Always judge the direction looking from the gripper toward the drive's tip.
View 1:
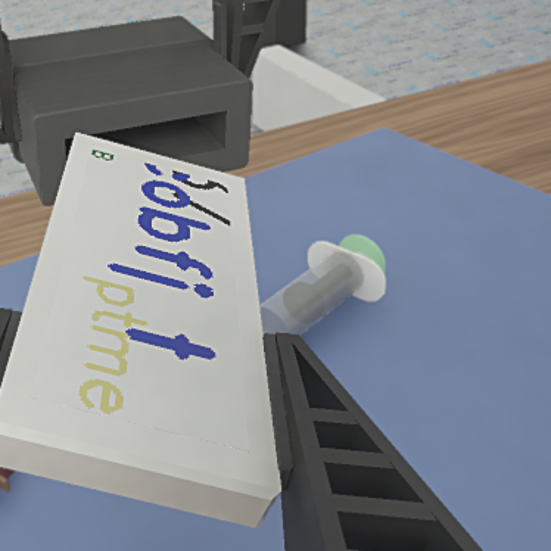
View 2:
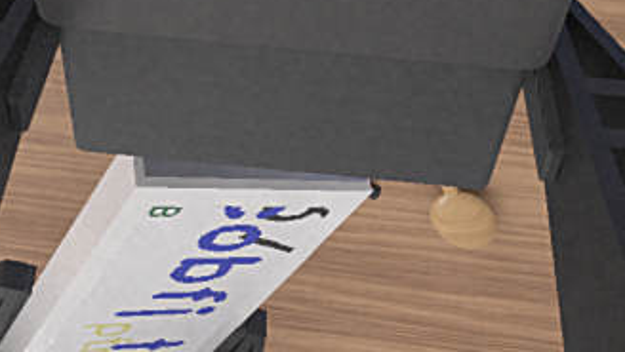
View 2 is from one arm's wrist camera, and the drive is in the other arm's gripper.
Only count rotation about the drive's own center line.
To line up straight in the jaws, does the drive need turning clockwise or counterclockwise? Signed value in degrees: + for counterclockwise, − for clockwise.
12
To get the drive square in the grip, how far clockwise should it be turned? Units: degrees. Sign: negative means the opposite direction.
-12
